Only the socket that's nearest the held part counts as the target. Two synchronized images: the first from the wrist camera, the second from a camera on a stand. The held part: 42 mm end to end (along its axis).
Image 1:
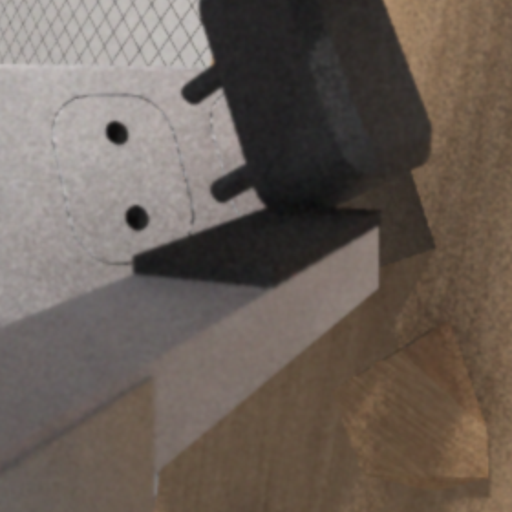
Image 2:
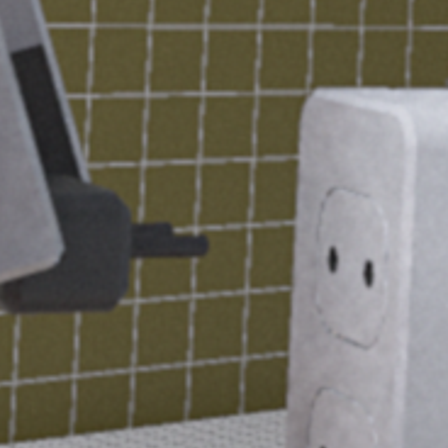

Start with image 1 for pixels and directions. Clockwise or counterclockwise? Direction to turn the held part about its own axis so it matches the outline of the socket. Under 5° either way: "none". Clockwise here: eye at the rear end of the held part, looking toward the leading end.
none
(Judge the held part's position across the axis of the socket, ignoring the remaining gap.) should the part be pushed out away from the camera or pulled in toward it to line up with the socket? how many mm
pushed out away from the camera, 6 mm
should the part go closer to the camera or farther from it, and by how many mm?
farther from the camera, 6 mm
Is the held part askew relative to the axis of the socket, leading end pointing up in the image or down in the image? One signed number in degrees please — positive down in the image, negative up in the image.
+2
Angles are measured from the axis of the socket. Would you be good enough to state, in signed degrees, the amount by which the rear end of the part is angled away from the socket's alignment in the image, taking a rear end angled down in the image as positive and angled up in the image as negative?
-2°
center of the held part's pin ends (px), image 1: (203, 143)
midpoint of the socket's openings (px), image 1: (127, 174)
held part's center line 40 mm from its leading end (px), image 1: (357, 44)
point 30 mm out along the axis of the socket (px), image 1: (212, 125)
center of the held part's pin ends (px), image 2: (188, 239)
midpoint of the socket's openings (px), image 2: (350, 266)
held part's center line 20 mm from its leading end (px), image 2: (89, 241)
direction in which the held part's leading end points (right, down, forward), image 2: [0.87, 0.05, 0.48]
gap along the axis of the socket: 33 mm
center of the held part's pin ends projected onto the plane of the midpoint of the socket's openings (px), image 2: (344, 236)
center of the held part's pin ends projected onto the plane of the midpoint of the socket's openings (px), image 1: (108, 196)
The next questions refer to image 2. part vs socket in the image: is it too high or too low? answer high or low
high
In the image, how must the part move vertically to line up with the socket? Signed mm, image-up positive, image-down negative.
-6 mm
